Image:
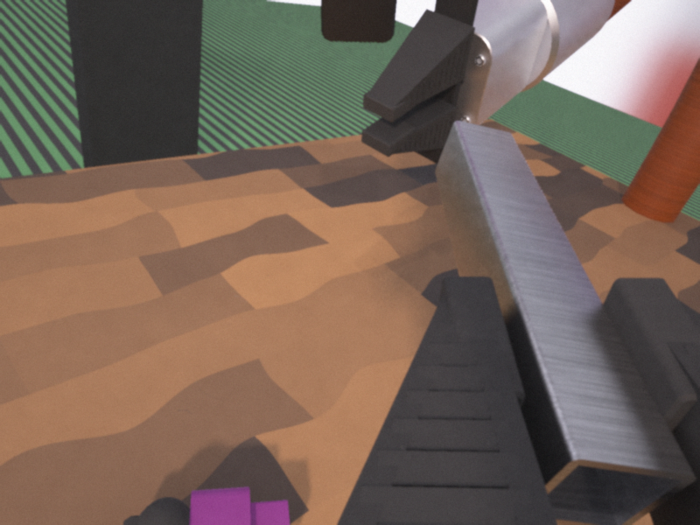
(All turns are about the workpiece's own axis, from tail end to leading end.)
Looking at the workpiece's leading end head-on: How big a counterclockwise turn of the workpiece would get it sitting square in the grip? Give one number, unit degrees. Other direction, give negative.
-14
